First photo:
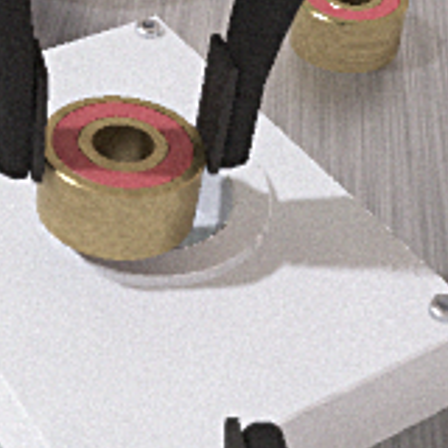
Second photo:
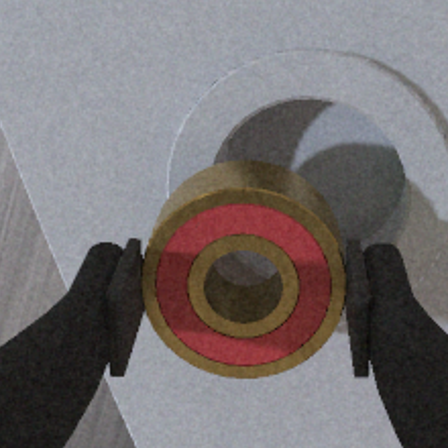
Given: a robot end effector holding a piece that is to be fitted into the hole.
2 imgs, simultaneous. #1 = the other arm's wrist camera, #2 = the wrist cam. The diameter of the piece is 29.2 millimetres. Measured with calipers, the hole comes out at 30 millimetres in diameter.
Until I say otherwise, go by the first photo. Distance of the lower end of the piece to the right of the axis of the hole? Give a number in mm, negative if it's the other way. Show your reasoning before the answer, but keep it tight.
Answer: Leading end at (115, 206), hole at (154, 194)
Gap along the axis ≈ 5.2 mm
Pushed straight in, it lands at (115, 227)
Its miss has a component of 38.4 px to the left
Scale that way ≈ 5.31 px/mm
Offset = 38.4 / 5.31 = 7.2 mm
Final answer: -7.2
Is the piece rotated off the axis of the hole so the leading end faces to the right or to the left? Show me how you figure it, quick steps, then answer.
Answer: Leading end at (115, 206)
10 mm back along its center line: (121, 161)
If it were straight, that would be at (115, 162)
The difference has a component of 5.1 px to the right
At about 5.71 px/mm, that's 5.1 / 5.71 = 0.9 mm
Its tail end leans asin(0.9 / 10) = 5° that way, so its leading end points to the left
Final answer: left
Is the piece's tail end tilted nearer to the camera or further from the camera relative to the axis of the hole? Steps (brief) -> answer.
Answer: If it were straight, the piece would be seen about 49° from end-on
It's seen about 51° from end-on
Its tail end leans 51 - 49 = 2° further from the camera, so its leading end points nearer to the camera
Final answer: further
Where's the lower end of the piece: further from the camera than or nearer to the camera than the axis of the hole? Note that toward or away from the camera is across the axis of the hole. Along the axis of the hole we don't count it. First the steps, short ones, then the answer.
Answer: The first photo: leading end at (115, 206), hole at (154, 194)
The second photo: leading end at (246, 252), hole at (309, 195)
Let g be the gap along the axis, d the offset away from the first photo's camera, and s the offset to the right in the first photo
s ≈ -7.2 mm
In the first photo it looks -2.4 mm out along the axis: 0.76 g + 0.65 d + 0.01 s = -2.4
In the second photo it looks 10.6 mm out along the axis: 0.32 g - 0.95 d + 0.01 s = 10.6
Solving: g = 5.1 mm, d = -9.5 mm
Final answer: nearer
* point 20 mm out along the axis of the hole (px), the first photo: (157, 108)
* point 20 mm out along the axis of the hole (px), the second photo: (298, 241)
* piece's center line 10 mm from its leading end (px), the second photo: (244, 276)
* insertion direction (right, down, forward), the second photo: [0.10, -0.28, 0.95]
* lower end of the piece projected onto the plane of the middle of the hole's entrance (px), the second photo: (250, 240)
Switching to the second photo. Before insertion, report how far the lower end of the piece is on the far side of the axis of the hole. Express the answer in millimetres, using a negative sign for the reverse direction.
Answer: 9.9
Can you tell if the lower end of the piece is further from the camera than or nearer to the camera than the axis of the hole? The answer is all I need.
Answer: further
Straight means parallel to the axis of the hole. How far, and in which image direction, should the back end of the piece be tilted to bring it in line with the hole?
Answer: 5° to the left
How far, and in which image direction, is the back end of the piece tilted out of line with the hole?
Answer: 5° to the right
